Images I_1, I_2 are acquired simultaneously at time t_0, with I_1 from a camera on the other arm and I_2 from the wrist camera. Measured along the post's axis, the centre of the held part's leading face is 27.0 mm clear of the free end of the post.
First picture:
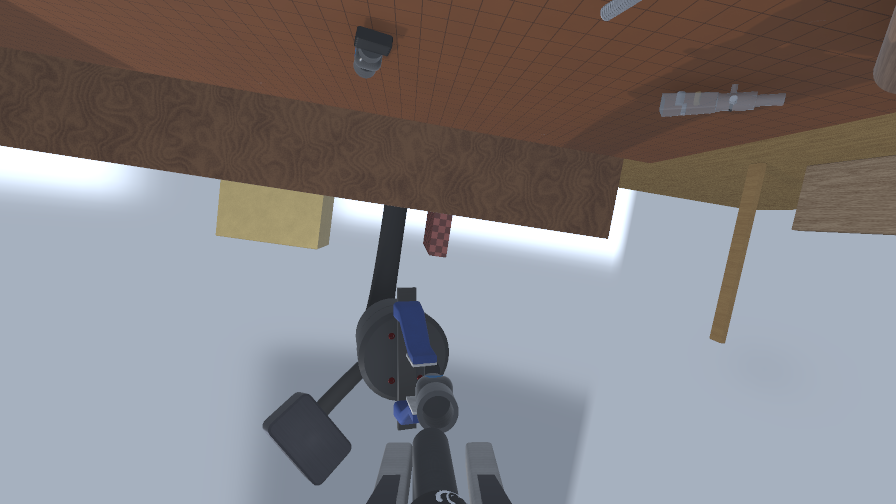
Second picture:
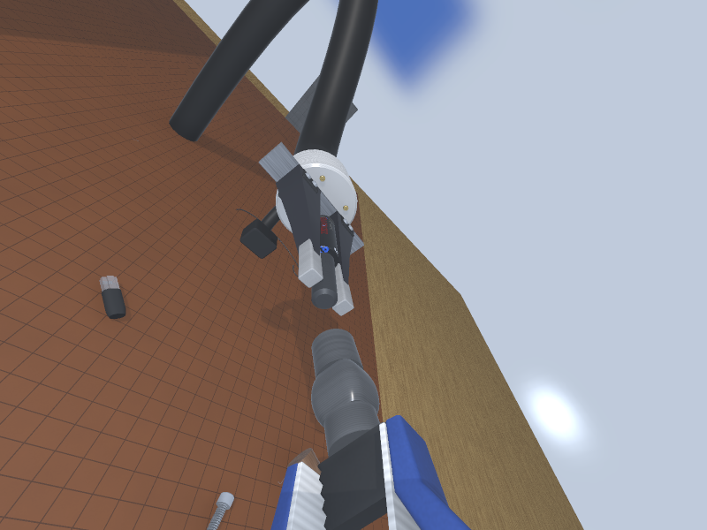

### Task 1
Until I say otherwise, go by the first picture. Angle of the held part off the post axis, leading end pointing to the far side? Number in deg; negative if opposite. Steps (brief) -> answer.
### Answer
Leading end at [437, 412]
50 mm back along its center line: [432, 387]
If it were straight, that would be at [432, 375]
The difference has a component of 11.8 px to the far side
At about 1.67 px/mm, that's 11.8 / 1.67 = 7.1 mm
Its rear end leans asin(7.1 / 50) = 8° that way, so its leading end points to the near side
Answer: -8

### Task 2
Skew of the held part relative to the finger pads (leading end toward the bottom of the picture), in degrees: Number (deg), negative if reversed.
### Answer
-8

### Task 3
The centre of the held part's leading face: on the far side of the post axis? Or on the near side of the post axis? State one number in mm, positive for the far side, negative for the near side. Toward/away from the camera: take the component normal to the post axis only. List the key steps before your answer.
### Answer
The first picture: leading end at [437, 412], post at [430, 442]
The second picture: leading end at [333, 345], post at [324, 301]
Let g be the gap along the axis, d the offset away from the first picture's camera, and s the offset to the right in the first picture
s ≈ 4.8 mm
In the first picture it looks 12.1 mm out along the axis: 0.47 g - 0.88 d + 0.03 s = 12.1
In the second picture it looks 3.0 mm across the axis (right is positive): 0.87 d + 0.5 s = 3.0
Solving: g = 26.7 mm, d = 0.7 mm
Answer: 0.7
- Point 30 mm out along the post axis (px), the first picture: [427, 409]
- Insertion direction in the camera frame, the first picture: [0.08, 0.02, -1.00]
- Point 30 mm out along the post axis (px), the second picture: [326, 344]
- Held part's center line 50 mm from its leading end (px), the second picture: [359, 460]
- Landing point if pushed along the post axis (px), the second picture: [330, 306]
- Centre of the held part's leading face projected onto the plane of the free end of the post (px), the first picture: [442, 442]

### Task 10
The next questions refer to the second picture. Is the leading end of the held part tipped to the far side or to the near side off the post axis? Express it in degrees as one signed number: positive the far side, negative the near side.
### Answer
5

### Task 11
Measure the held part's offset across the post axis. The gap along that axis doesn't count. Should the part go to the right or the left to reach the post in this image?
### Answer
The left

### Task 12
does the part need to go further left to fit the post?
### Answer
yes
